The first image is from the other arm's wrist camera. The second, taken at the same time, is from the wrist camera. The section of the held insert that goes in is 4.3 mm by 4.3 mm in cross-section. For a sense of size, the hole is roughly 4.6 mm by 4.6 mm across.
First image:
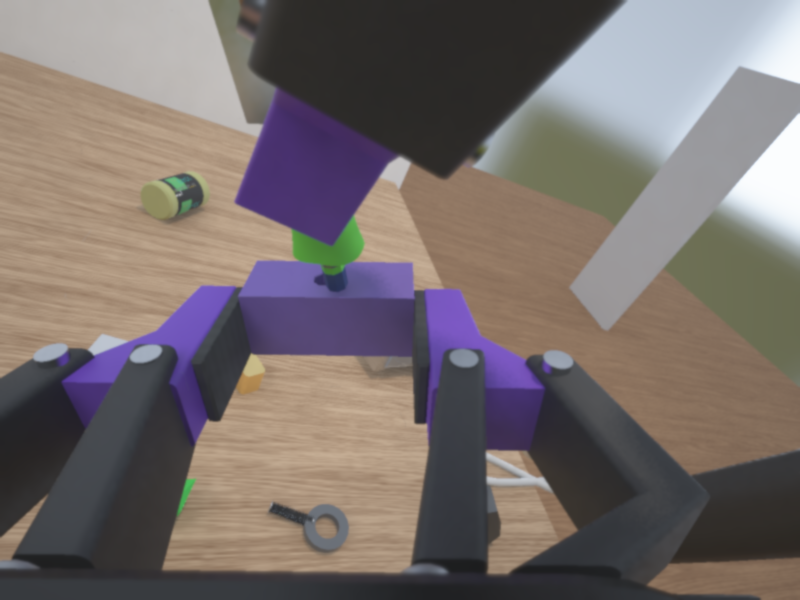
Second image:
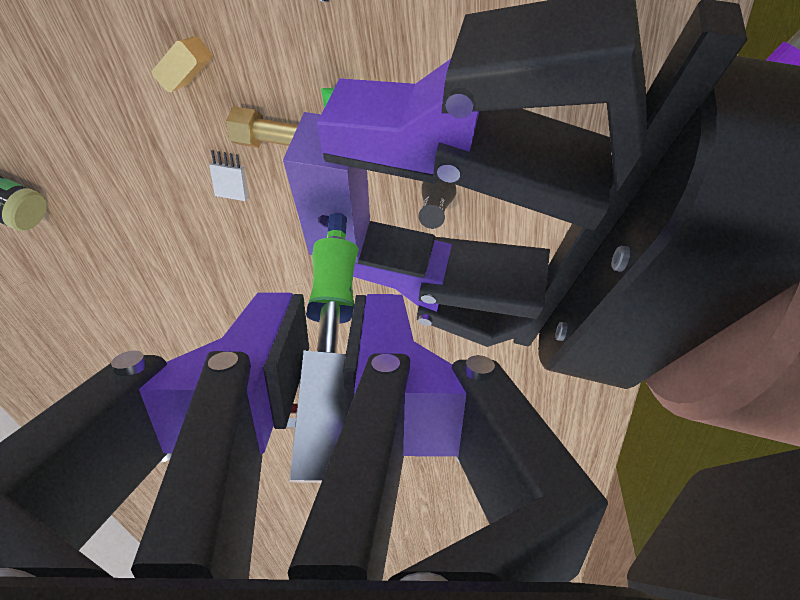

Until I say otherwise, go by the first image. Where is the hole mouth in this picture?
(325, 279)
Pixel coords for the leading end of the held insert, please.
(337, 285)
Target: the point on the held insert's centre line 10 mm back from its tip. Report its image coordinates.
(328, 247)
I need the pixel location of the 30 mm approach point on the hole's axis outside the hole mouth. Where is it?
(311, 135)
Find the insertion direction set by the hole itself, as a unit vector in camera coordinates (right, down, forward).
[-0.02, 0.82, 0.58]
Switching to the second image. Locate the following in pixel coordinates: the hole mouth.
(327, 221)
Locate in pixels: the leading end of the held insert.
(337, 217)
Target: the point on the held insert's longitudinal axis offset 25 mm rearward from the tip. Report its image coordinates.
(330, 311)
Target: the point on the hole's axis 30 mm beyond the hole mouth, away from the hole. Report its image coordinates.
(291, 327)
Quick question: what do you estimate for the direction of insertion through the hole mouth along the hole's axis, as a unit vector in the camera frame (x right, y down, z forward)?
[0.19, -0.86, 0.48]
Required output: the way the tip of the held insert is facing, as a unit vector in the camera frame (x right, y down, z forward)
[0.01, -0.91, 0.41]
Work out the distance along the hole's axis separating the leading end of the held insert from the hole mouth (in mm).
0.6
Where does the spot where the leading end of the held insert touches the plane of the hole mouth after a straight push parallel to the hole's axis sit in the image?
(338, 216)
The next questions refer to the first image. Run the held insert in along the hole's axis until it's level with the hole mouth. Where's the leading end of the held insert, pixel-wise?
(337, 287)
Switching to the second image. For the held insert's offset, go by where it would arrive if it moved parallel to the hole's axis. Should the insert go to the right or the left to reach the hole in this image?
The left
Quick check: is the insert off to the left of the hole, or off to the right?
It's off to the right.
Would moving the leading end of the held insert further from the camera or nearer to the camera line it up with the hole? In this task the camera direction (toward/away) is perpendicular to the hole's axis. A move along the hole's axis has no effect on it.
further
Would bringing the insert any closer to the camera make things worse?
Yes
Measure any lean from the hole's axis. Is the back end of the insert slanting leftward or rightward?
It slants rightward.
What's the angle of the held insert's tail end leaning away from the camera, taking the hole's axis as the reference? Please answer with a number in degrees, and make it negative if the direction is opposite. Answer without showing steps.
1
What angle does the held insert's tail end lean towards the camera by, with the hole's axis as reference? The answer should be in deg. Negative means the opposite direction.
-1
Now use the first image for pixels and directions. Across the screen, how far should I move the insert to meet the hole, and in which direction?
2.4 mm to the left
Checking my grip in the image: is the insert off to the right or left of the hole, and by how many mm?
Right, 2.4 mm
